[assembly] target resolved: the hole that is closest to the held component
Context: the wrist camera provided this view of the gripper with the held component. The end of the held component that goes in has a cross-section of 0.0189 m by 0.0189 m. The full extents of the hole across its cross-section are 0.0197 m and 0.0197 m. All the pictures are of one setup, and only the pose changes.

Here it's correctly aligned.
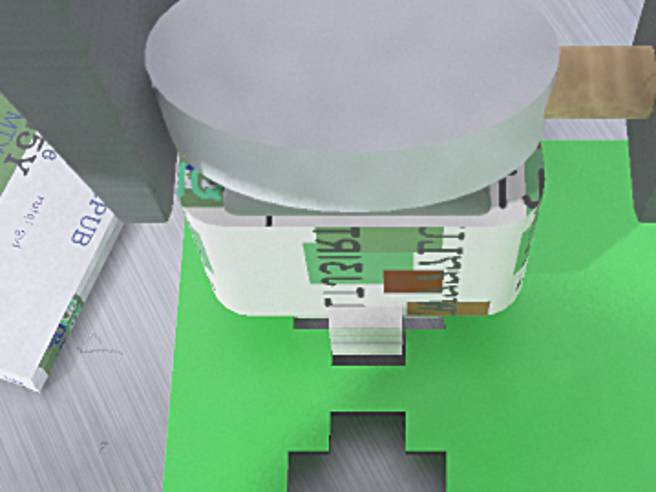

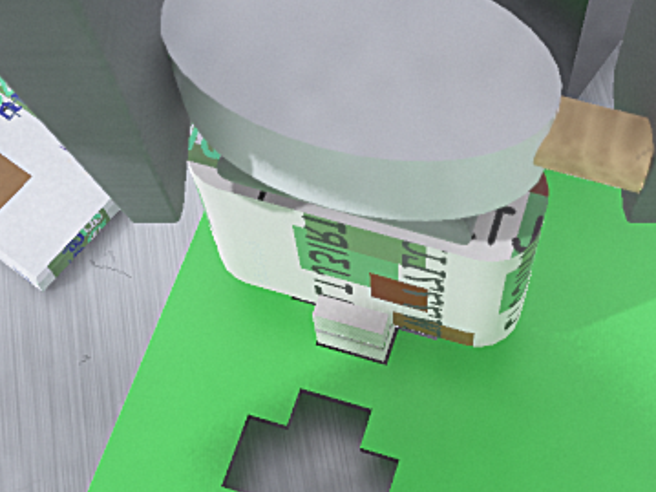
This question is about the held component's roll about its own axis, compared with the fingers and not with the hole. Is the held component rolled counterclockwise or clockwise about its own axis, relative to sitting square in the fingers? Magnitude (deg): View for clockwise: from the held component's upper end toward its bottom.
Clockwise, 17°
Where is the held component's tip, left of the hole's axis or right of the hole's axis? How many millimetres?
Left, 0.1 mm
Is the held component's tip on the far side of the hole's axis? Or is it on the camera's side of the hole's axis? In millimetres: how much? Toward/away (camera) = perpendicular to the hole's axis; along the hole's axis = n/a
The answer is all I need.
Camera's side, 0.3 mm
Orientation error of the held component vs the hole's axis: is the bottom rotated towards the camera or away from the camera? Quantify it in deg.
0°
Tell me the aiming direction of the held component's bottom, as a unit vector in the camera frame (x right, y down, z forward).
[0.00, 0.40, 0.92]

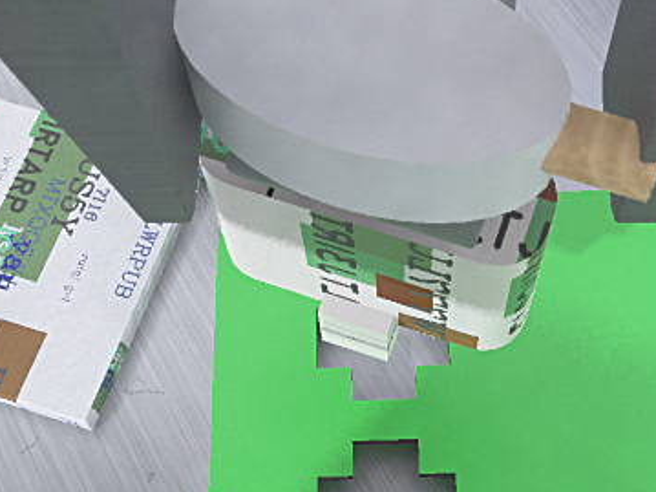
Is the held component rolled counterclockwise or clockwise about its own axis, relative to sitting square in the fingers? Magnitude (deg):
Clockwise, 19°
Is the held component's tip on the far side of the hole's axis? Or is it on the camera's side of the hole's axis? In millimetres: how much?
Camera's side, 2.1 mm
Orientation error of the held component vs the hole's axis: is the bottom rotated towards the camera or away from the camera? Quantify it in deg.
0°
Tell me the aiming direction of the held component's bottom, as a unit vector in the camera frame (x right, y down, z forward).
[0.00, 0.40, 0.92]

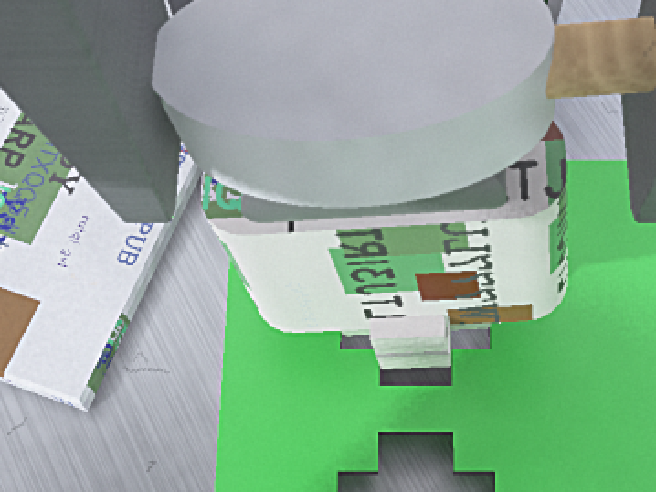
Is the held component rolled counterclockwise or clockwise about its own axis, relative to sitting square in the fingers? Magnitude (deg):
0°
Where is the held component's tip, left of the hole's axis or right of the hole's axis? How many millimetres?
Right, 0.1 mm
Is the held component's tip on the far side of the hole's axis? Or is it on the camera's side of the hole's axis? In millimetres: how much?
0.0 mm
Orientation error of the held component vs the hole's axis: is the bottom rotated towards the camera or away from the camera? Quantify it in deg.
Towards, 3°
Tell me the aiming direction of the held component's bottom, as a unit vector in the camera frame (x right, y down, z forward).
[0.13, 0.45, 0.89]

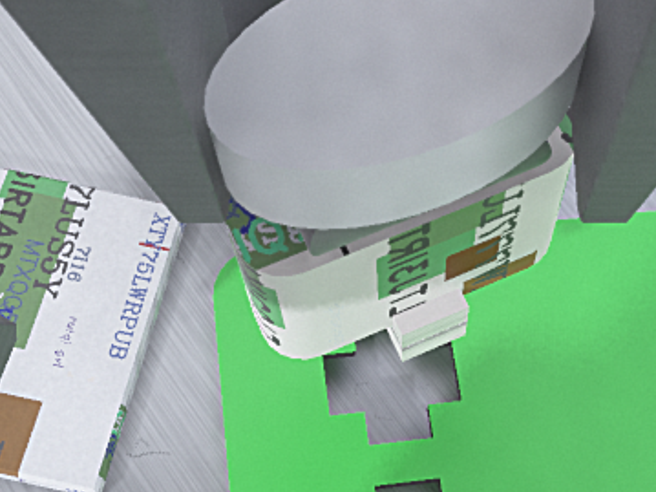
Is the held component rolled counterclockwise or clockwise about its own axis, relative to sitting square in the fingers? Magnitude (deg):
Counterclockwise, 24°
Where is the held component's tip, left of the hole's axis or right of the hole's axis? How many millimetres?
Left, 1.1 mm
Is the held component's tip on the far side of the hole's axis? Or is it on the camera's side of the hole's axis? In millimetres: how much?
Far side, 3.0 mm
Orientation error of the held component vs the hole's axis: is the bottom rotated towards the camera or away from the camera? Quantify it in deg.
Away, 2°
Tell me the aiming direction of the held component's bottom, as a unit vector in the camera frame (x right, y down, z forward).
[0.00, 0.40, 0.92]
